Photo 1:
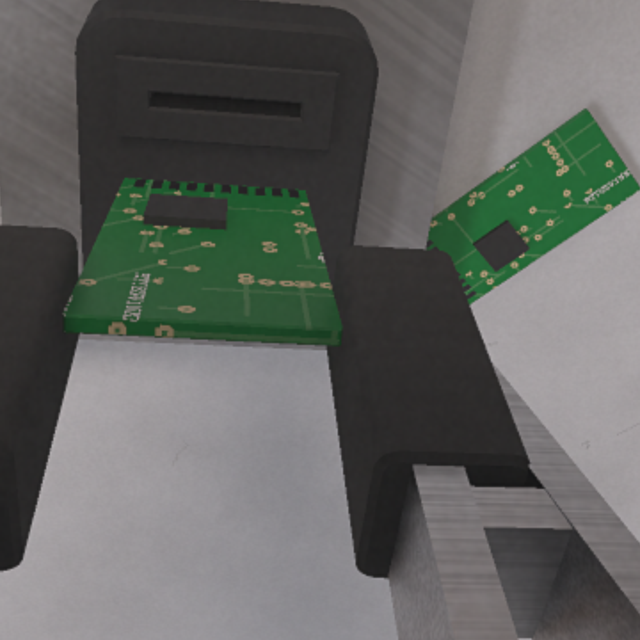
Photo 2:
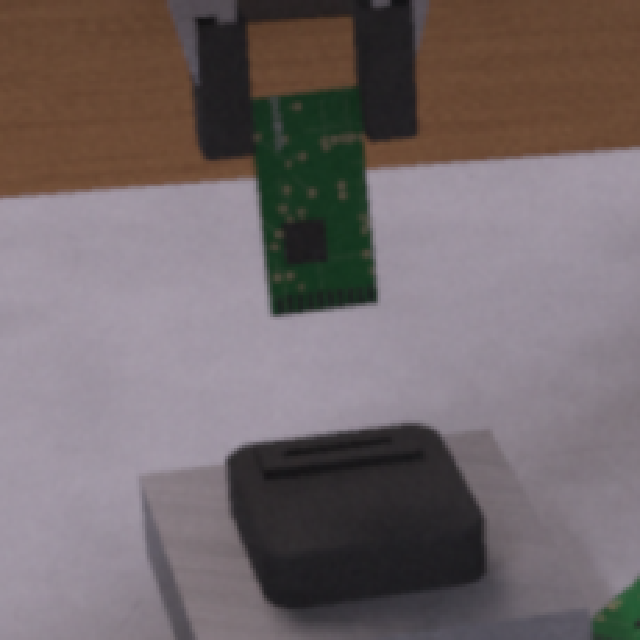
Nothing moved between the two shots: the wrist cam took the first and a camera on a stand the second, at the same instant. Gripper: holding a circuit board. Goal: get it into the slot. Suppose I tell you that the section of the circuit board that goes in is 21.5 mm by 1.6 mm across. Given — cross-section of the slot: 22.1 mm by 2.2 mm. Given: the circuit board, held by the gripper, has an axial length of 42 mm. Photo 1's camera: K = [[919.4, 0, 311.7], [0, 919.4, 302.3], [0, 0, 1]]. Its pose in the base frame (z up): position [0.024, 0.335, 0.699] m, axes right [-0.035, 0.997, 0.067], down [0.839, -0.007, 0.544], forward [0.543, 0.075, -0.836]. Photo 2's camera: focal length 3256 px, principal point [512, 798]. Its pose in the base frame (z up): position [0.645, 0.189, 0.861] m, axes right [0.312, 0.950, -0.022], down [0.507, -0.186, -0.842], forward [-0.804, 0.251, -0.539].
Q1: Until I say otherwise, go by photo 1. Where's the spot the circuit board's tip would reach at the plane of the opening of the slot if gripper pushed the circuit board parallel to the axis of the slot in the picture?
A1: [219, 101]
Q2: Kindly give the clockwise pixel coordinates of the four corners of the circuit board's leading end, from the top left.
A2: [124, 177], [305, 189], [303, 202], [124, 190]
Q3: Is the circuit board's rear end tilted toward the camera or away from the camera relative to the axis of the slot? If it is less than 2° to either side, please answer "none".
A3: Toward
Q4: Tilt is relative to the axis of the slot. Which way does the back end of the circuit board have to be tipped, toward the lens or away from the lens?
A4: Away from the lens
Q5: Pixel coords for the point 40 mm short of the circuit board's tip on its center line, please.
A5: [205, 319]
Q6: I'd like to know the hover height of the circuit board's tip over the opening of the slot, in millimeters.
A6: 30 mm
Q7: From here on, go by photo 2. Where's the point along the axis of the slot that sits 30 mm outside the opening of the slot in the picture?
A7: [330, 308]
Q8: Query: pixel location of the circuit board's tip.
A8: [324, 310]
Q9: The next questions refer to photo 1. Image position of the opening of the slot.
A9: [226, 106]
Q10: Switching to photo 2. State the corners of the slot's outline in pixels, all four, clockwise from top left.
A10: [282, 451], [390, 437], [393, 441], [285, 456]
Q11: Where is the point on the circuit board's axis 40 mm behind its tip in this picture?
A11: [303, 104]
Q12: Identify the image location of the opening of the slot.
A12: [338, 446]
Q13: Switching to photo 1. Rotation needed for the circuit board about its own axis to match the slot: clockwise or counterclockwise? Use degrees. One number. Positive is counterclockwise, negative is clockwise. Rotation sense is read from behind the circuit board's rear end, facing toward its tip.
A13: 0
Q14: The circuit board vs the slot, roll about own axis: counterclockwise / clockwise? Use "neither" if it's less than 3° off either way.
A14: neither
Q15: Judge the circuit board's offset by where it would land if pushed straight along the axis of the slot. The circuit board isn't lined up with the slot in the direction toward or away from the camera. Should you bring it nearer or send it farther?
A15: Farther
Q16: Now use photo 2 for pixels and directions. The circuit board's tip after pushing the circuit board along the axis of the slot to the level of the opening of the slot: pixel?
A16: [332, 445]
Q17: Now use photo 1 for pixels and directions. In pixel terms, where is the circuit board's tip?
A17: [215, 190]
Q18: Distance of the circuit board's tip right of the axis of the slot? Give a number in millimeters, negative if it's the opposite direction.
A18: -1
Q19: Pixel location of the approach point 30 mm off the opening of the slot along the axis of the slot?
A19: [223, 197]
